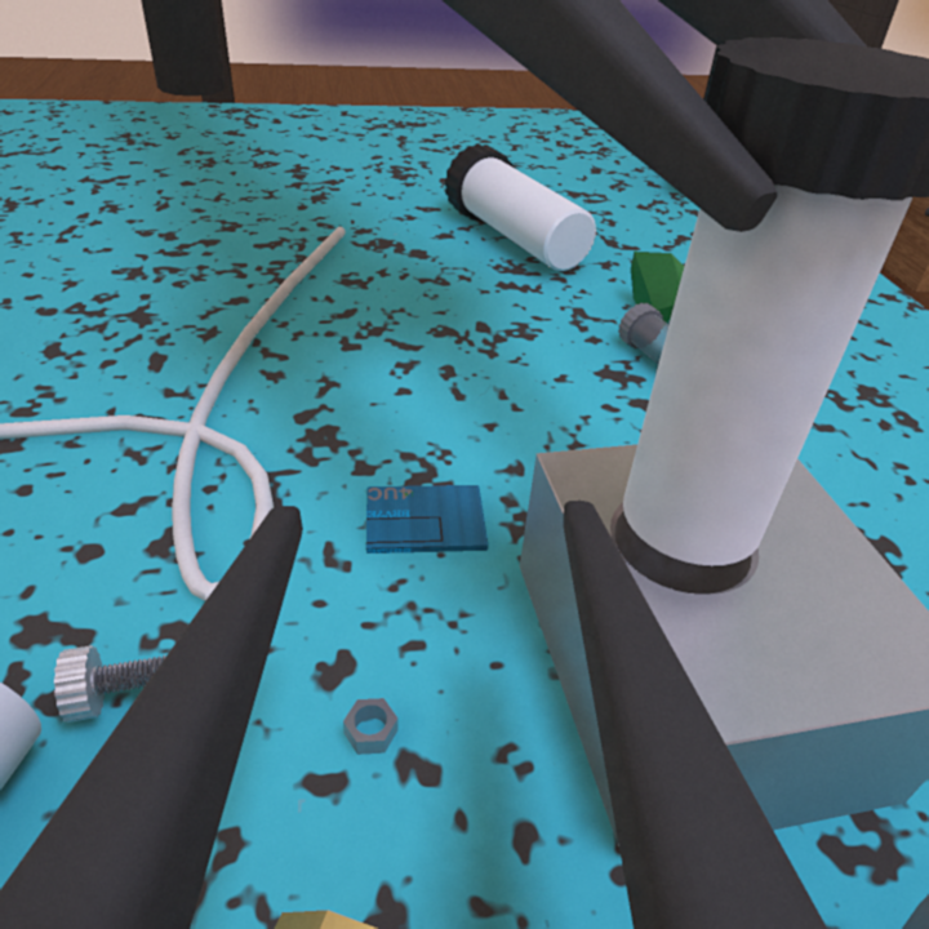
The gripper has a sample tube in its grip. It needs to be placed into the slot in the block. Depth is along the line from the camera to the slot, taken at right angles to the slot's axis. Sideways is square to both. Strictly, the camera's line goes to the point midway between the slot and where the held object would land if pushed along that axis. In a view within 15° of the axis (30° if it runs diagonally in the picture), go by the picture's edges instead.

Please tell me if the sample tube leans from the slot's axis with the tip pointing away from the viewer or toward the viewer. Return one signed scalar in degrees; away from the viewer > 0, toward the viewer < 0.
0
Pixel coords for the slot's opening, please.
(683, 538)
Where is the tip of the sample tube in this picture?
(690, 518)
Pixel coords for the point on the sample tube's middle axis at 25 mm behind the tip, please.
(726, 415)
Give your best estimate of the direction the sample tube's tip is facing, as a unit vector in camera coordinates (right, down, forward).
[-0.06, 0.77, 0.63]
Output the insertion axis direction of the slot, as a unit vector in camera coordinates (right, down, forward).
[-0.06, 0.77, 0.64]
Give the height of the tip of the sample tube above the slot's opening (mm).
5.5
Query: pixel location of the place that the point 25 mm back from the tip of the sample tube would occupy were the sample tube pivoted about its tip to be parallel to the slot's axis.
(725, 415)
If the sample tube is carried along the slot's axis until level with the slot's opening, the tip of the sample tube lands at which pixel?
(683, 538)
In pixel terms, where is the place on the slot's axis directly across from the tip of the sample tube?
(690, 518)
